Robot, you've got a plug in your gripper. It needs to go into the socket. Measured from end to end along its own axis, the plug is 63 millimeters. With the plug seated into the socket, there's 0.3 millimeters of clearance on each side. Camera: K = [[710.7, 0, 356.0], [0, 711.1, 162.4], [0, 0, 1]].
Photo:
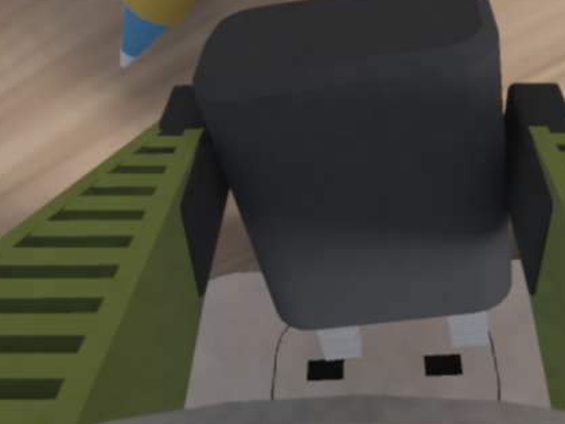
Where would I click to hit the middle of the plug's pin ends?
(406, 344)

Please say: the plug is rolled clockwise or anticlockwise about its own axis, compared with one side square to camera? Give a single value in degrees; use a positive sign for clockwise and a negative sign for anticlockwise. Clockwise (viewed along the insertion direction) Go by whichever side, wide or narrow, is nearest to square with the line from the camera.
+7

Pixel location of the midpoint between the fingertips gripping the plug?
(365, 127)

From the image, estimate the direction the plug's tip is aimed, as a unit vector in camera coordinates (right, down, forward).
[0.17, 0.77, 0.62]

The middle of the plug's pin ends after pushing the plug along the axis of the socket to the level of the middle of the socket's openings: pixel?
(408, 378)

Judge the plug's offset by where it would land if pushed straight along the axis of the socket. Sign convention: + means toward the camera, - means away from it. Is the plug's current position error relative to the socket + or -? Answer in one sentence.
The error is +.

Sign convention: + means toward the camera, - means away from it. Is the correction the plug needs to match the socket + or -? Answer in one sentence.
The correction is -.

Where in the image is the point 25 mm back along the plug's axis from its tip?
(385, 244)

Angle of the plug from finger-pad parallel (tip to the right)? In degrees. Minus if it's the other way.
+9

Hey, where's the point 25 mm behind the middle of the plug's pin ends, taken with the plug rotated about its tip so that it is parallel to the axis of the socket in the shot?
(401, 243)

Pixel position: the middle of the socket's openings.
(384, 367)

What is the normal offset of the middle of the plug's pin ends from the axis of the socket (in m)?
0.0052
